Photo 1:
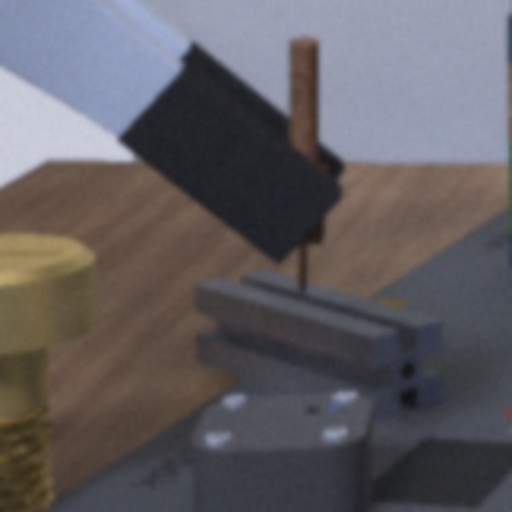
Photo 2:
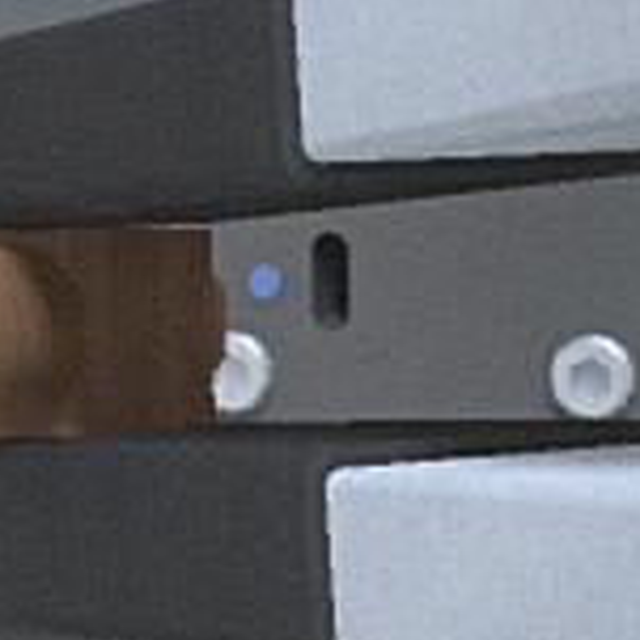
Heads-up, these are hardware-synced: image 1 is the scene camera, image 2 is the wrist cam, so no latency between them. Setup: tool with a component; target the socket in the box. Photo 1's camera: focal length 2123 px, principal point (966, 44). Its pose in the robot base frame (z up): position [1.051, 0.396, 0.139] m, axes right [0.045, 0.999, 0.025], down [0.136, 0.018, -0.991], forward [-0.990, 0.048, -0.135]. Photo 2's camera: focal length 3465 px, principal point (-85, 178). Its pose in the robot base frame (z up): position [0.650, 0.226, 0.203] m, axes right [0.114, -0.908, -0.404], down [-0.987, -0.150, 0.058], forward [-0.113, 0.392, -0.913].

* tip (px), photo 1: (303, 289)
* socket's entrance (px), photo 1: (312, 410)
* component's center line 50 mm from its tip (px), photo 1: (304, 49)
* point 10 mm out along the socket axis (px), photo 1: (312, 362)
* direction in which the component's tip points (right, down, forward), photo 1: [-0.07, 0.98, 0.20]
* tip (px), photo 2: (215, 322)
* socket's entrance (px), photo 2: (330, 281)
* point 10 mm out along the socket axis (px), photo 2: (279, 296)
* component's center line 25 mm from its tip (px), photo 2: (28, 333)
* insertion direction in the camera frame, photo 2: [0.40, -0.06, 0.91]
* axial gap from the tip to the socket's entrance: 25.4 mm
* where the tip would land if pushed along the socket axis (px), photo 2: (352, 281)
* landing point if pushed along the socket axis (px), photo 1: (305, 410)

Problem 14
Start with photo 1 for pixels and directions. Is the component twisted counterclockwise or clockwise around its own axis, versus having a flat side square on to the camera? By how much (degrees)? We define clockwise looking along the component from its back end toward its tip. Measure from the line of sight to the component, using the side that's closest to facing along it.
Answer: Hard to tell from this view: probably between 25° clockwise and 28° counterclockwise. I'd look again from closer, or from another side.

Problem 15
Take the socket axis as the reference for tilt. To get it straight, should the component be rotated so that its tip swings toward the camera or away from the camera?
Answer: Toward the camera

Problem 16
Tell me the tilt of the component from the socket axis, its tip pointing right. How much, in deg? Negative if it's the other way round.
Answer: -1

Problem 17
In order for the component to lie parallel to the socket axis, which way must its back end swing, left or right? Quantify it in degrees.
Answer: left, 1°

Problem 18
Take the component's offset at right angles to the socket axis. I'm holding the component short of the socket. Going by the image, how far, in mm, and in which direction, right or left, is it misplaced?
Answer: 1.4 mm, left

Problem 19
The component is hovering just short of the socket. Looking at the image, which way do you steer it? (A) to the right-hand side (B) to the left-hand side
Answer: A

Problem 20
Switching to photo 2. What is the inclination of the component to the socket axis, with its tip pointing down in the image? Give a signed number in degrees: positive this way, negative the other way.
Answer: 5

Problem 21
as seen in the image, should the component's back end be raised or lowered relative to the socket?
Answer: it should be lowered.
